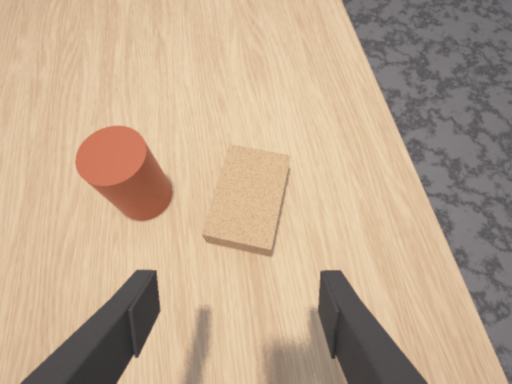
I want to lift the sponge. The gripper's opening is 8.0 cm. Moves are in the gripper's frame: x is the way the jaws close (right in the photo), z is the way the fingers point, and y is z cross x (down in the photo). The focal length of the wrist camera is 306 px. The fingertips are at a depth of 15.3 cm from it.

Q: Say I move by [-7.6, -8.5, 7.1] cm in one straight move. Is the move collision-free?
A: Yes.

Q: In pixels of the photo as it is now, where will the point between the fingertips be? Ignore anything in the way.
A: [126, 113]

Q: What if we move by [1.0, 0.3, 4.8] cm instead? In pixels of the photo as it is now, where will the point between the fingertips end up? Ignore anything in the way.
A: [258, 252]

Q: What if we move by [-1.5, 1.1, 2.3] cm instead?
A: [215, 284]

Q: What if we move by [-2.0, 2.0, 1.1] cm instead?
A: [204, 311]

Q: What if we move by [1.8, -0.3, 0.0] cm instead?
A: [275, 286]
